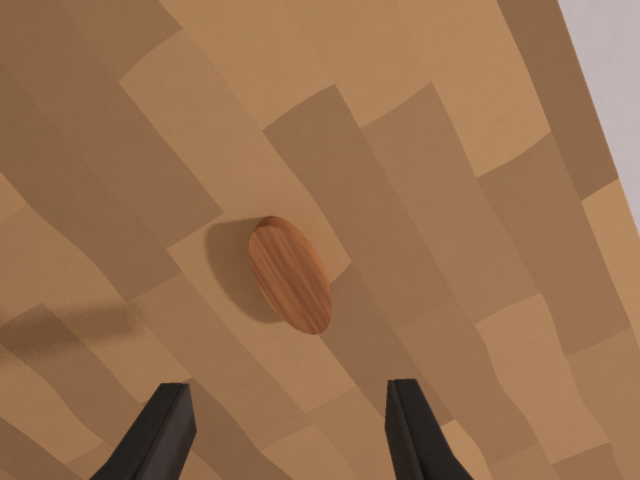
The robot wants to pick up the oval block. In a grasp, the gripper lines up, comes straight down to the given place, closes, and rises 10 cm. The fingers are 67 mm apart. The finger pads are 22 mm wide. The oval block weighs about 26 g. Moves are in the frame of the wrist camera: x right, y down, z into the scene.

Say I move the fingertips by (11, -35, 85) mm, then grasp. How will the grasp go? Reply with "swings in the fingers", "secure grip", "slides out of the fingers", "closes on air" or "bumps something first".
bumps something first

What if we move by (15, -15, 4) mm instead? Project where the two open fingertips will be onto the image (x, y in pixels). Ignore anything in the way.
(240, 361) and (426, 358)

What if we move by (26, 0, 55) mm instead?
(284, 353) and (415, 351)

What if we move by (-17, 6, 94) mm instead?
(221, 342) and (328, 341)

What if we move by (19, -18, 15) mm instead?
(256, 342) and (427, 340)

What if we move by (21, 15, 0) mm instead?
(254, 449) and (445, 446)

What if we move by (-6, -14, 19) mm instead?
(195, 348) and (360, 345)

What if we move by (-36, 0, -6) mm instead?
(79, 416) and (282, 412)

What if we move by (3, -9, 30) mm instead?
(226, 353) and (379, 350)
